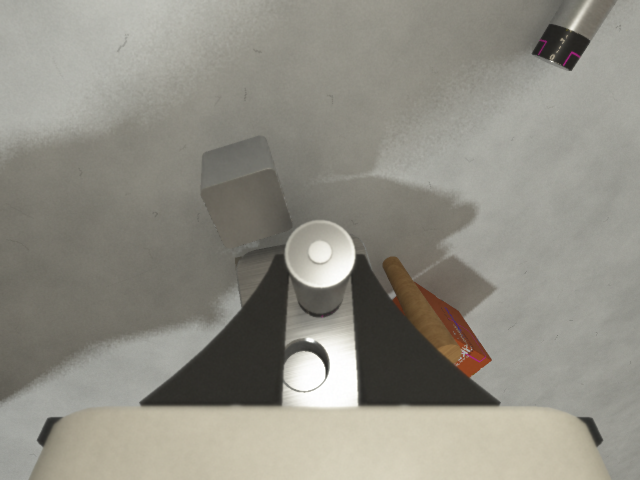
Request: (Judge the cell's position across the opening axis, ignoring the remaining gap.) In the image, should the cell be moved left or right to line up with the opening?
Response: Left

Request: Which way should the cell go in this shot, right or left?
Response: It should go left.

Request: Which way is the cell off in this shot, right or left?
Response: It's off to the right.

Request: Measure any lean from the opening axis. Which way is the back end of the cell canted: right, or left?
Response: It's canted left.

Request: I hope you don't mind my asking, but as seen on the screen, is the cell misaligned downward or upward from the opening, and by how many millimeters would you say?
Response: Upward, 29.5 mm

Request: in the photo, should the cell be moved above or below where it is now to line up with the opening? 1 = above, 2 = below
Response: 2

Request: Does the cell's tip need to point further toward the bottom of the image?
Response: Yes

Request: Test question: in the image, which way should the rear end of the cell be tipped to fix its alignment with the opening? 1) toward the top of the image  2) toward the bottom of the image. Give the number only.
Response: 1
